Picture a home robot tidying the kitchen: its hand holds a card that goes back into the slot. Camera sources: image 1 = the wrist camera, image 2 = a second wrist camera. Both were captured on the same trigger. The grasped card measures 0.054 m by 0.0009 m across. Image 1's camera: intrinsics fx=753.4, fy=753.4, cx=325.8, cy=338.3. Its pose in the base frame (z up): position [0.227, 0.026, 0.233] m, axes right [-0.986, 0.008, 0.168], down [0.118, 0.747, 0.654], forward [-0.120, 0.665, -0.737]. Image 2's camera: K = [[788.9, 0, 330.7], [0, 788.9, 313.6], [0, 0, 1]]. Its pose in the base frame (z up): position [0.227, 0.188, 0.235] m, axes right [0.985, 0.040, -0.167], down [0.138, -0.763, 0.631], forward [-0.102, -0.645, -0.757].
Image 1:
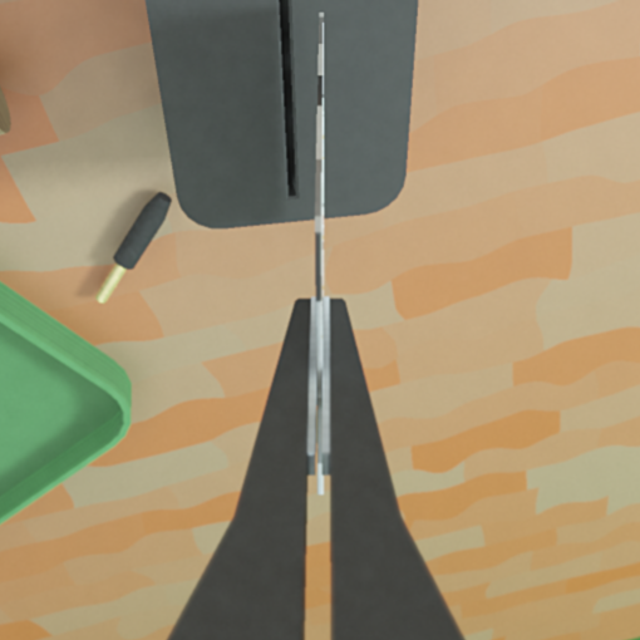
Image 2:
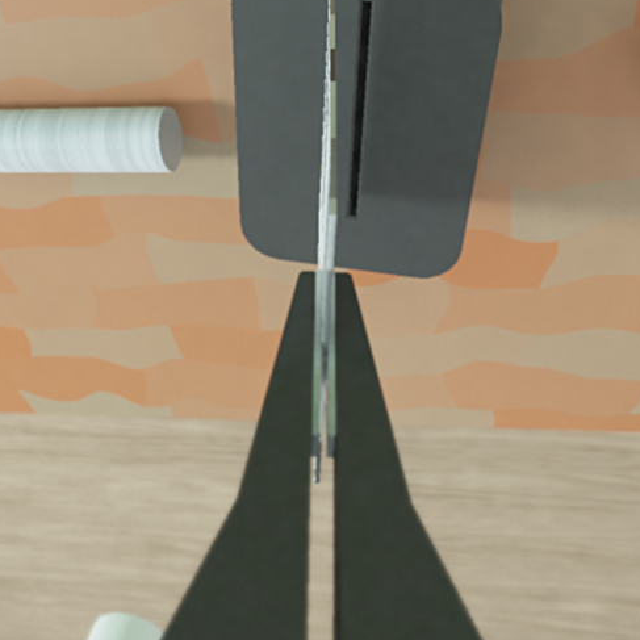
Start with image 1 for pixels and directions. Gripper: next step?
Swing the card's rear end 9° to the right and 3° further from the camera, pivoting on its tip. Shift the card 0.005 m to the left and 0.008 m nearer to the camera. Then slide it straight in.
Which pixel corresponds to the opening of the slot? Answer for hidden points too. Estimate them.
(288, 95)
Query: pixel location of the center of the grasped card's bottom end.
(321, 130)
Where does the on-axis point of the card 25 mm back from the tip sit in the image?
(321, 183)
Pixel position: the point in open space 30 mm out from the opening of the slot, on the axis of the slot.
(307, 156)
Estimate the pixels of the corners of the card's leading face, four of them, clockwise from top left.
(319, 19), (323, 19), (324, 222), (320, 222)
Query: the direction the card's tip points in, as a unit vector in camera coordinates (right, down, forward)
[0.00, -0.66, 0.76]
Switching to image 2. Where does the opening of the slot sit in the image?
(358, 119)
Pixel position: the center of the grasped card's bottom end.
(326, 103)
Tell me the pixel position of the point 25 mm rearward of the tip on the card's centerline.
(325, 158)
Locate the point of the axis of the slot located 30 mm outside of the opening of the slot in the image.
(338, 183)
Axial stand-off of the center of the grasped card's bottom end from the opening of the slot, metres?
0.006 m
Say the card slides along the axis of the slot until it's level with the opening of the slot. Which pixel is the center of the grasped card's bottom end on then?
(331, 91)
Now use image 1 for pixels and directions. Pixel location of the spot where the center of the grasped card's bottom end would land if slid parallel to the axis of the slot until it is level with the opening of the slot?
(317, 118)
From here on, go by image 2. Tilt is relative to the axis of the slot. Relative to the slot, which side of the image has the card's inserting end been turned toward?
Left
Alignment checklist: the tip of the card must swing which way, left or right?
right
